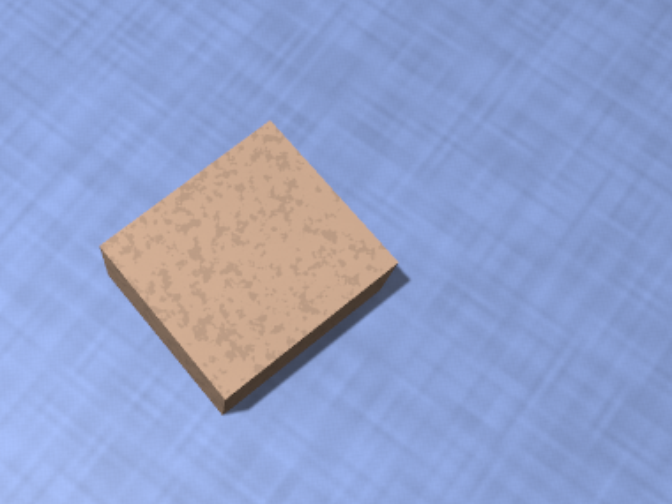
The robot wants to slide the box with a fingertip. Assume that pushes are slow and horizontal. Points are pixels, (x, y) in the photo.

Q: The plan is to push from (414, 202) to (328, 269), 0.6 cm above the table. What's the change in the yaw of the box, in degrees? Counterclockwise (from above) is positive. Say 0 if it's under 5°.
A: -11
